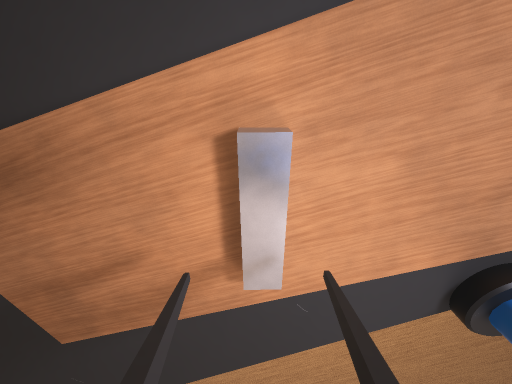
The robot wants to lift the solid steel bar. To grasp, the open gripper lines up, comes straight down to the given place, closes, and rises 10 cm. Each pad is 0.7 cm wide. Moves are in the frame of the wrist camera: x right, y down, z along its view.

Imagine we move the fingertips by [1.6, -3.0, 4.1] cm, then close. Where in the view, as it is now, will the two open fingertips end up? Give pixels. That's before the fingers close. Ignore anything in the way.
[223, 221] and [325, 220]

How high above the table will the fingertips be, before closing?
0.5 cm

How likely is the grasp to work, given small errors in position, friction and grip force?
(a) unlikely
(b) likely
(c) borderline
b

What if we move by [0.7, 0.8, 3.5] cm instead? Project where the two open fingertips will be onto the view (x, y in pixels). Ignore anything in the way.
[211, 267] and [317, 266]

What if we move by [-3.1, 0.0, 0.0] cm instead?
[143, 275] and [277, 273]

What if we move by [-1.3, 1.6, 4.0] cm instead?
[190, 275] and [293, 273]
